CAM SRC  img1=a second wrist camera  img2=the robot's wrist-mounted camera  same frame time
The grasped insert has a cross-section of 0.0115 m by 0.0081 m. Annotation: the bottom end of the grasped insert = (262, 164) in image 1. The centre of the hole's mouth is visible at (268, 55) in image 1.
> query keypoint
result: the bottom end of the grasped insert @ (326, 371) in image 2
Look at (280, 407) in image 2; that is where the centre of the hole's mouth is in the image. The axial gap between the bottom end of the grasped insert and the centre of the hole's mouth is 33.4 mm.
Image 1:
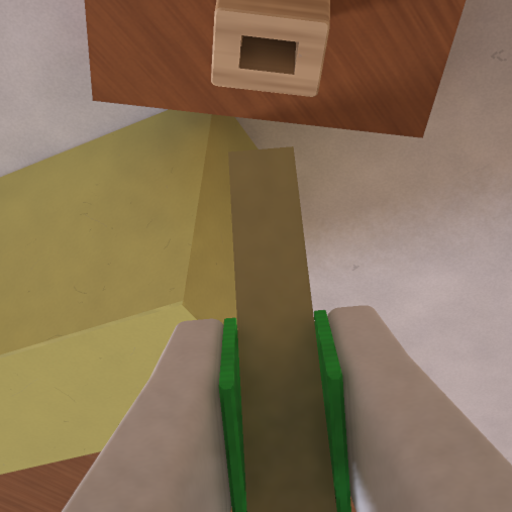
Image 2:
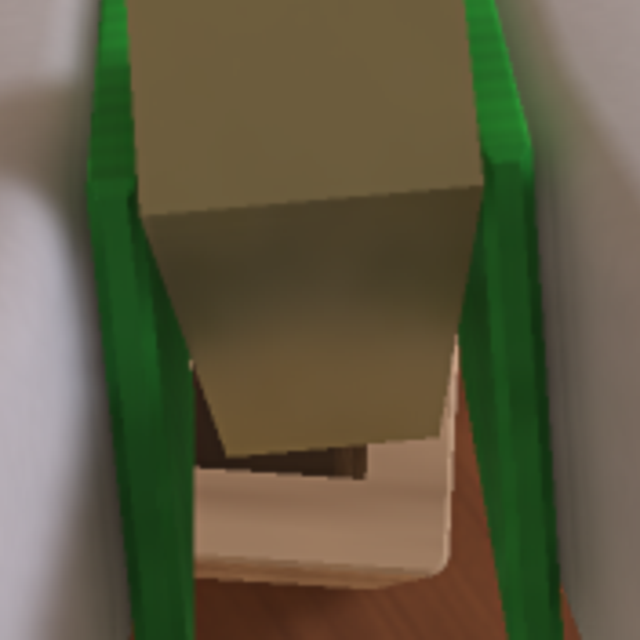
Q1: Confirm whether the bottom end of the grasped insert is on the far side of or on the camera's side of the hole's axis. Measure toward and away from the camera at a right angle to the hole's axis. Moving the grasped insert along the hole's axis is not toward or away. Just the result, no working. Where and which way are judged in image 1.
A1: Camera's side
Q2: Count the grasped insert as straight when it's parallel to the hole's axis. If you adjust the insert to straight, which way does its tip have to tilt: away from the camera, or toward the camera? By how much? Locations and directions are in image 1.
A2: Away from the camera, 2 degrees
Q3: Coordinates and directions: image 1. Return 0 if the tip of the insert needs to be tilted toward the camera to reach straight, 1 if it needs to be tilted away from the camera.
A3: 1
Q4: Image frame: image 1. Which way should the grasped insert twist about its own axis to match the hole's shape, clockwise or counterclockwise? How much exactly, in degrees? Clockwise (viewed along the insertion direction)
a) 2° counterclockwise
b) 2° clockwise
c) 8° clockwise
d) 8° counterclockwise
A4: c
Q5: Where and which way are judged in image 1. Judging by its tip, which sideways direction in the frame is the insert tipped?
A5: Left
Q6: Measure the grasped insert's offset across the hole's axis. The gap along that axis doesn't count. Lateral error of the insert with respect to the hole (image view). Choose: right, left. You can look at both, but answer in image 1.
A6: Right
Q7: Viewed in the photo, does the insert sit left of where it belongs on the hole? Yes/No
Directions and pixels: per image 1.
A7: No
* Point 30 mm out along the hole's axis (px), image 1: (259, 155)
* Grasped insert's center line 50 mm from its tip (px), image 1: (284, 420)
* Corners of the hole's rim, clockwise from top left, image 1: (241, 35), (298, 42), (294, 74), (238, 68)
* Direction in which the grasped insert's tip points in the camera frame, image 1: [-0.08, -0.78, 0.62]
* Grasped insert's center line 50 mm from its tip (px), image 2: (310, 187)
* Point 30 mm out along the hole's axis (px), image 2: (333, 361)
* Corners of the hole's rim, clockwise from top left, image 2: (195, 336), (373, 349), (365, 480), (185, 467)
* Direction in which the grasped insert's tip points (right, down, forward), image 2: [0.01, 0.37, 0.93]
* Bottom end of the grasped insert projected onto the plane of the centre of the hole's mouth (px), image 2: (268, 421)
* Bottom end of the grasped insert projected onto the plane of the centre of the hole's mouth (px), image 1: (272, 52)
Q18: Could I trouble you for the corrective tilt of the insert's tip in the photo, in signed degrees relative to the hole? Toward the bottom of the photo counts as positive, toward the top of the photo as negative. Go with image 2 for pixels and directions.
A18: -3°
